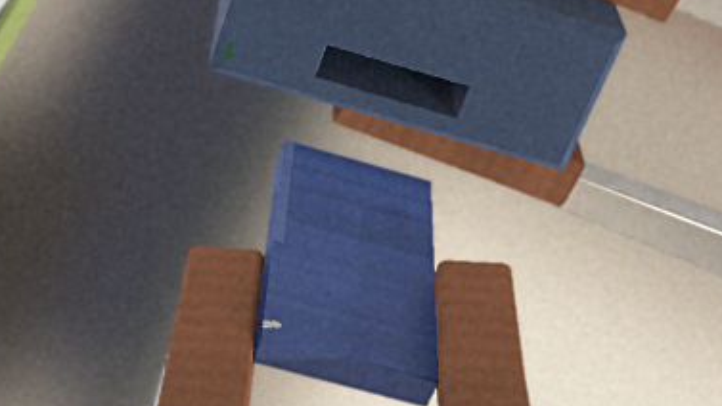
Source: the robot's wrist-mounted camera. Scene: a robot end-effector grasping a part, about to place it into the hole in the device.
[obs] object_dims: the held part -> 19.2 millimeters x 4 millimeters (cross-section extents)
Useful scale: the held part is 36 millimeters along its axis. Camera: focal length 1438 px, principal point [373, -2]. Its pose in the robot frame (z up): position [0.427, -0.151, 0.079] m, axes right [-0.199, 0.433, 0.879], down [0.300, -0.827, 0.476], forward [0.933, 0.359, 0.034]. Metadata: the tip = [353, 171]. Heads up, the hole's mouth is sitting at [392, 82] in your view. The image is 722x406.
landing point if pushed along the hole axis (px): [352, 103]

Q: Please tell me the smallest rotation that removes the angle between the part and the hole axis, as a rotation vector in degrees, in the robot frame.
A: [-1, 0, -3]

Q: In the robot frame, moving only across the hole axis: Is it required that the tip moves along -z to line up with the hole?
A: no

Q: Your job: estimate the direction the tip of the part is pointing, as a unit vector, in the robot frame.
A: [0.69, 0.70, -0.18]

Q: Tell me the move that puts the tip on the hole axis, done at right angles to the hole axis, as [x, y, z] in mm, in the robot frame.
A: [-3.1, 4.4, 3.4]
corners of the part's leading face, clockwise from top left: [285, 138], [431, 179], [420, 204], [276, 163]

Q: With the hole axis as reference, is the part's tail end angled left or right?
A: left

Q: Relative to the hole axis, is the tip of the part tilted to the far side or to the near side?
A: near side

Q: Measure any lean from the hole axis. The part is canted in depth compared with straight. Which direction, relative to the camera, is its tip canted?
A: Toward the camera

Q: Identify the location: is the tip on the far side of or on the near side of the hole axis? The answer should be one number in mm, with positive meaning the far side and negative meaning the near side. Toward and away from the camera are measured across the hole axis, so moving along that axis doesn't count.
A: 2.9

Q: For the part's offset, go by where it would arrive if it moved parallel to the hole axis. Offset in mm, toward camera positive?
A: -2.9 mm
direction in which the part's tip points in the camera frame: [0.01, -0.46, 0.89]

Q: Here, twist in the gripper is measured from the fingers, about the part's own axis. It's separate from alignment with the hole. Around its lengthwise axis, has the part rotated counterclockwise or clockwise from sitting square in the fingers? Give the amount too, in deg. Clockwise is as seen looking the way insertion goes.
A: clockwise, 15°
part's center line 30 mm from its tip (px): [347, 331]
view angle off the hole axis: 29°
